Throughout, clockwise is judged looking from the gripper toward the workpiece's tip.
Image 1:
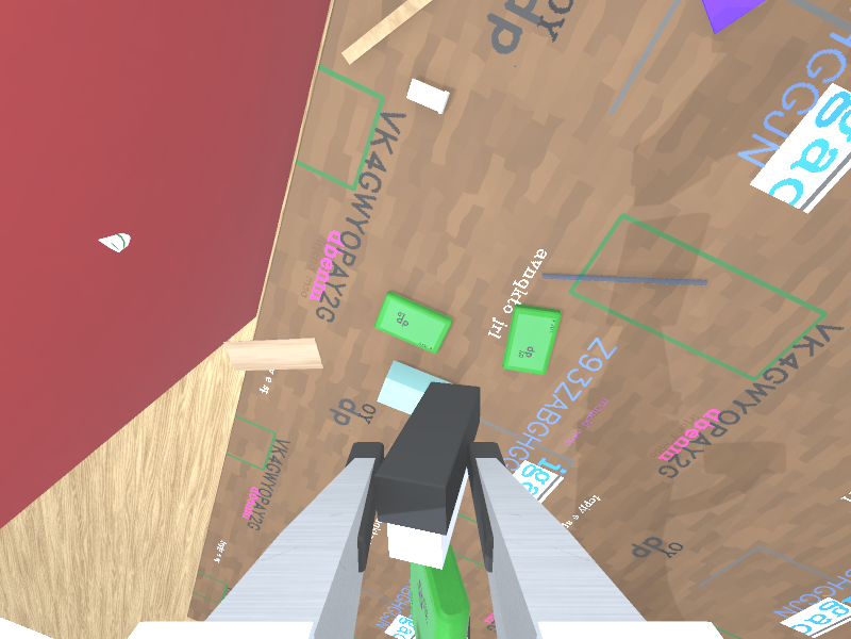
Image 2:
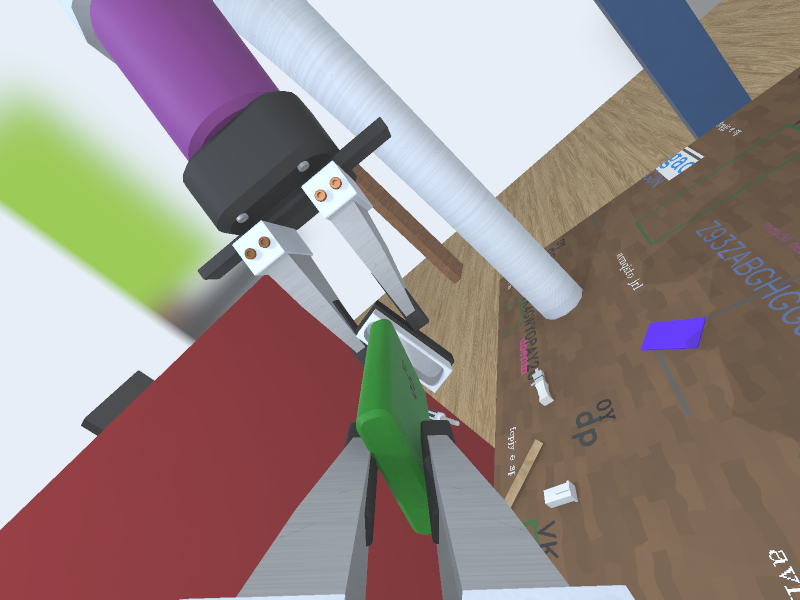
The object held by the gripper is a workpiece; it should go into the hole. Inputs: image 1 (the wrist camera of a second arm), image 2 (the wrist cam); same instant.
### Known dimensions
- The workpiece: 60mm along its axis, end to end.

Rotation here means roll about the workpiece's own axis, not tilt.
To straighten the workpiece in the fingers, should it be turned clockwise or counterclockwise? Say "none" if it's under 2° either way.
Clockwise

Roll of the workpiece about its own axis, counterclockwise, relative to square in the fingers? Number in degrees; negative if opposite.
22.8
